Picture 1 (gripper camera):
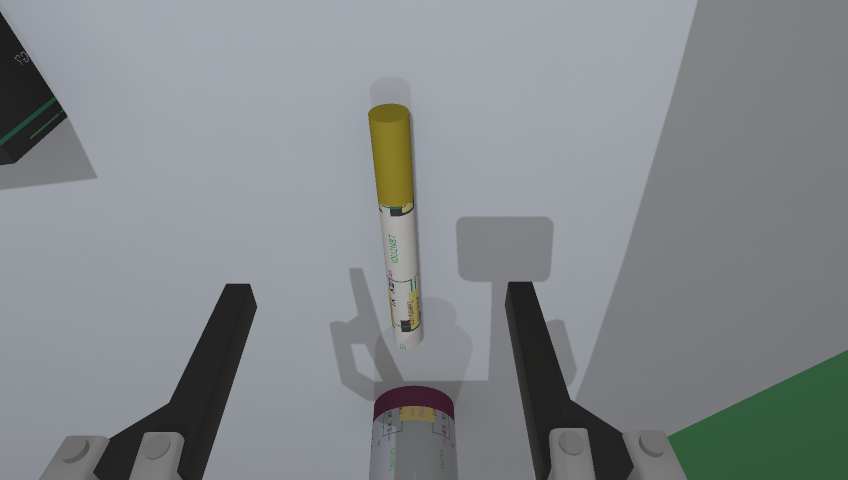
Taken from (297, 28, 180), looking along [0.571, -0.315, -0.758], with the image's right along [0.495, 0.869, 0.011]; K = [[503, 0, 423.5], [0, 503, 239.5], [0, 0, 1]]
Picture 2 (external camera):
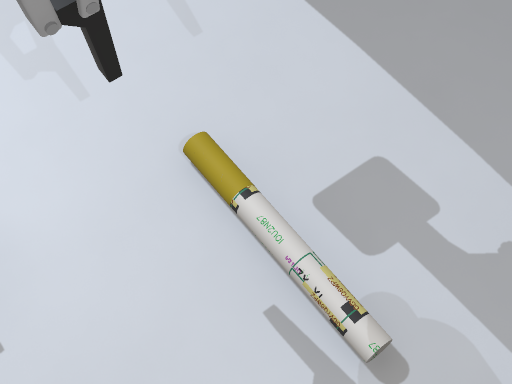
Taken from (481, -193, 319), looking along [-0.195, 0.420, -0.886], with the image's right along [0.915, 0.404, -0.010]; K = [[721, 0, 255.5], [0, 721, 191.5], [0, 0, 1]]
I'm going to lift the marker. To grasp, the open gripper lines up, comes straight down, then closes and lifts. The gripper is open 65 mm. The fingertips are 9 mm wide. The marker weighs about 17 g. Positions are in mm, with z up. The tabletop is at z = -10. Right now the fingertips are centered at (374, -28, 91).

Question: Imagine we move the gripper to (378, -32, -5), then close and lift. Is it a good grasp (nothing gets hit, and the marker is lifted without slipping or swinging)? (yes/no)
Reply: yes

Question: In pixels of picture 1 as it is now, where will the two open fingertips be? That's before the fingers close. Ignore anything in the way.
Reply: (309, 131) and (468, 130)

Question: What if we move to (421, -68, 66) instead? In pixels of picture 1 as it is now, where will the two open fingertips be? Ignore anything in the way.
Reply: (275, 357) and (449, 356)

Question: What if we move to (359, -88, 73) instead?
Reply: (83, 290) and (297, 289)

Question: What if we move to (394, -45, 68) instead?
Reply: (273, 296) and (473, 295)
